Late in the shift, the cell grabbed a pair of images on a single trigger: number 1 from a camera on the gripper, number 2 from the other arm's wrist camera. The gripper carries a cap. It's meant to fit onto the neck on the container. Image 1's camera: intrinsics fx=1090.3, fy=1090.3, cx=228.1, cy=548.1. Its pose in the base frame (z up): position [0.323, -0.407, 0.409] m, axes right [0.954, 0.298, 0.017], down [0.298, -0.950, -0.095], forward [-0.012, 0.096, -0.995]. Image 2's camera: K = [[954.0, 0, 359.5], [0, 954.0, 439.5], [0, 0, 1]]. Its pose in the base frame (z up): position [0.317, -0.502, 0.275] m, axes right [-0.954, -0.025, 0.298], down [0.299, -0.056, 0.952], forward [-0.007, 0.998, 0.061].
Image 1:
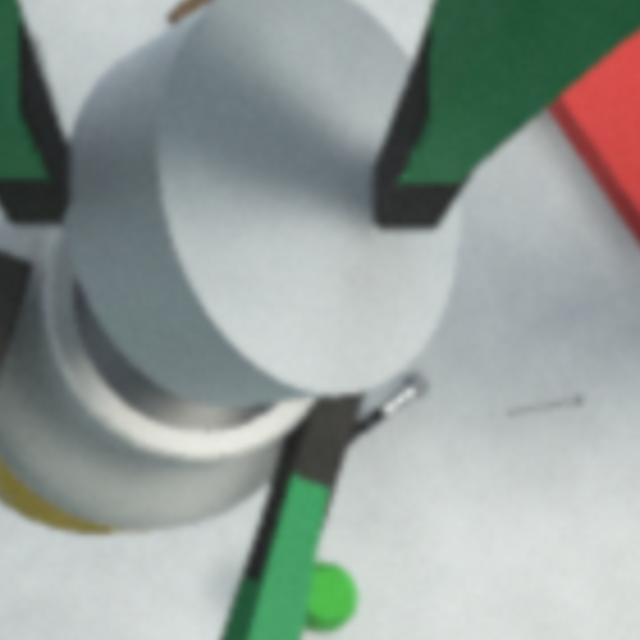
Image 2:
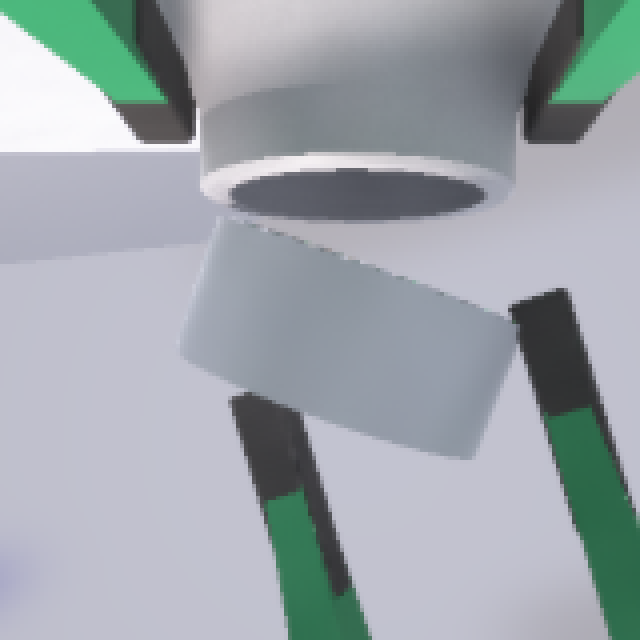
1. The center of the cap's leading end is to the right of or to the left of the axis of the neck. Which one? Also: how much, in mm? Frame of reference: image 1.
0 mm
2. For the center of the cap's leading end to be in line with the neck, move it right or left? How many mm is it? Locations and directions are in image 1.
0 mm
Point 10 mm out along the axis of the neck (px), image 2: (357, 265)
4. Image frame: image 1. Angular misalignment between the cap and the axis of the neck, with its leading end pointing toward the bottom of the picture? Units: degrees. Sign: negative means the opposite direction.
-1.1
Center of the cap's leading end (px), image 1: (220, 227)
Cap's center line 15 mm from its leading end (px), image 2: (341, 361)
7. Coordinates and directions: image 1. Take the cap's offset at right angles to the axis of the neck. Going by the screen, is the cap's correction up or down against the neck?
The correction is down on the screen.
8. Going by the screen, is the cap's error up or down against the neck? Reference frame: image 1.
The error is up on the screen.
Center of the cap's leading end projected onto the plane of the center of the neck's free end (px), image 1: (200, 245)
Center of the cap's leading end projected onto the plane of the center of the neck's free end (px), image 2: (373, 208)
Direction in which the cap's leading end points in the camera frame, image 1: [-0.62, -0.02, 0.79]
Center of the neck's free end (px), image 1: (199, 306)
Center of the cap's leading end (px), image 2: (373, 272)
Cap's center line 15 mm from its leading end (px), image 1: (290, 202)
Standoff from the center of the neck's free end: 10 mm
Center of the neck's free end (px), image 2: (357, 197)
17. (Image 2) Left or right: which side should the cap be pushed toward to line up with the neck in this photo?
left
